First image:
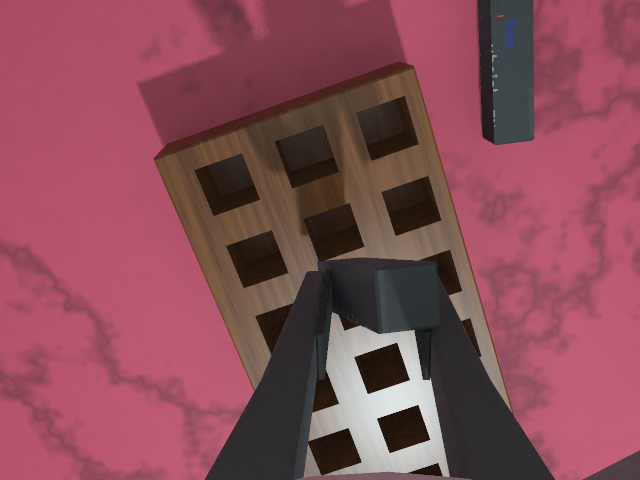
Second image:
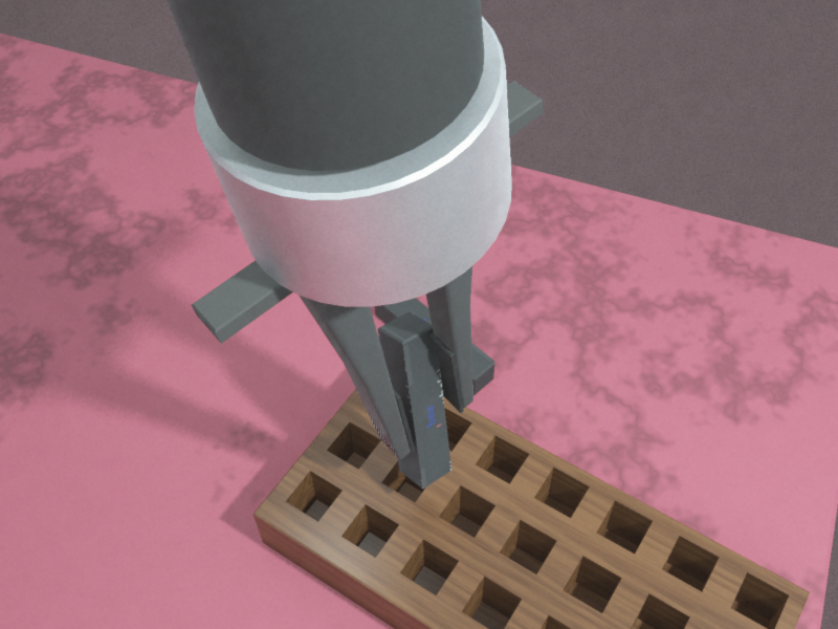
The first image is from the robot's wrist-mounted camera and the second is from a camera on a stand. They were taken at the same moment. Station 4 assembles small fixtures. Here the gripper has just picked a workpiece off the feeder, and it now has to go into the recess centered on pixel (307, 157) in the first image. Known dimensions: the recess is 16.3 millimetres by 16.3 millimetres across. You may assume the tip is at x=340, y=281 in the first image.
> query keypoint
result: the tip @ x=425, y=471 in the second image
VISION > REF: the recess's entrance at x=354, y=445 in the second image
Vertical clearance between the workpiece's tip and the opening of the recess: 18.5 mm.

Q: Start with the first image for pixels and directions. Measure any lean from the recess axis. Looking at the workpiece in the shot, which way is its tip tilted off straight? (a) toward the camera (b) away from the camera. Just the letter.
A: b
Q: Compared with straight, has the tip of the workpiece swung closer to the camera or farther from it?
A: farther
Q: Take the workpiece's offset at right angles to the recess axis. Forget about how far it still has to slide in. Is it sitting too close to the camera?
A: No
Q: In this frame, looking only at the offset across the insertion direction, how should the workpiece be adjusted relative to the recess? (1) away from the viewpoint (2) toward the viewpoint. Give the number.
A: 2
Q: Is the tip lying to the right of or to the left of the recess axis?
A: right
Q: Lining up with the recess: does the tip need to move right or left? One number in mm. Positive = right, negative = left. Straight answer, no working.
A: -1.7
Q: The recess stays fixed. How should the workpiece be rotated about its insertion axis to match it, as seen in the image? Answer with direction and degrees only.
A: counterclockwise 16 degrees
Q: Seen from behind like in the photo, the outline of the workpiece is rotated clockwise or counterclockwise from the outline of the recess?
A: clockwise
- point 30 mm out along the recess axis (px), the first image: x=311, y=177
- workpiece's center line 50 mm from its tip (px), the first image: x=386, y=292
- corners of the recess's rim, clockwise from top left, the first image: x=274, y=141, x=322, y=124, x=339, y=172, x=291, y=188
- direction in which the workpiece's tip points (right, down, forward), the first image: [-0.19, 0.01, 0.98]
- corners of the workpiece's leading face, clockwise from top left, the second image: x=402, y=472, x=428, y=455, x=449, y=471, x=423, y=488
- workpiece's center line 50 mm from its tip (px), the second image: x=411, y=366
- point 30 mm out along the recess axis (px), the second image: x=348, y=406
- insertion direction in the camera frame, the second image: [0.02, 0.61, 0.79]
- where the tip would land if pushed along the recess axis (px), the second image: x=426, y=494
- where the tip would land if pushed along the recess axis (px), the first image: x=336, y=261
